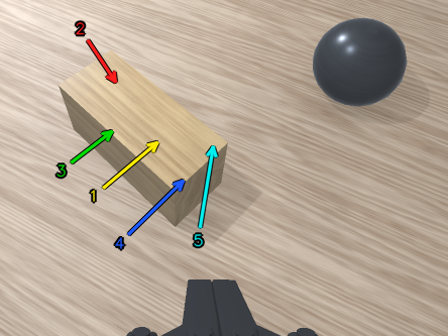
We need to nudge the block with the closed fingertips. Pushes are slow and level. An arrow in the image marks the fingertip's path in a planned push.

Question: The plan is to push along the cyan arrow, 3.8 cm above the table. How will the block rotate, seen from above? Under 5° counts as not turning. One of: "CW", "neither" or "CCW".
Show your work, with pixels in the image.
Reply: The push goes from [200, 226] to [213, 147].
In the image, it goes mostly up.
The center of mass is at [142, 135]. Projected to the push's height, it's at [141, 128].
The push's line passes right of the center of mass.
Pushing up, right of the center of mass, turns it counterclockwise.
Answer: CCW
